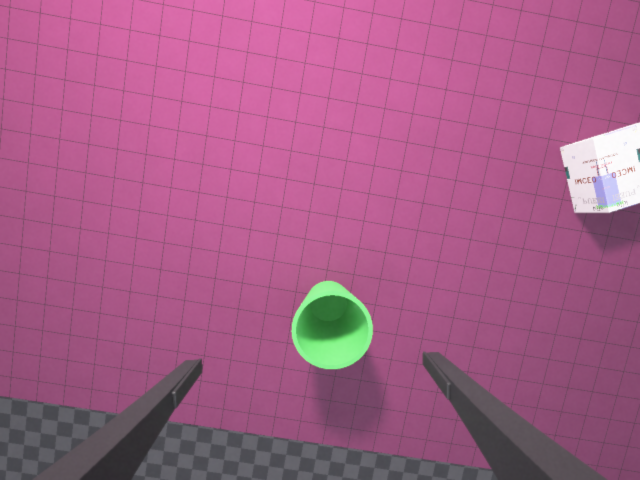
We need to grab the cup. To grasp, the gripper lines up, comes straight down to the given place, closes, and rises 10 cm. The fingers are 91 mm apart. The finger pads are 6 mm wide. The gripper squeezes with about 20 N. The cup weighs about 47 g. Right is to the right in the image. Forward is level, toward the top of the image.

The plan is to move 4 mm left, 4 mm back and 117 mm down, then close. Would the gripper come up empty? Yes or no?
Yes

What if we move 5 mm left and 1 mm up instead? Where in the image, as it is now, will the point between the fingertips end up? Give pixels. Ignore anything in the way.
(300, 362)

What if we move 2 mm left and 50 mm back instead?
(308, 472)
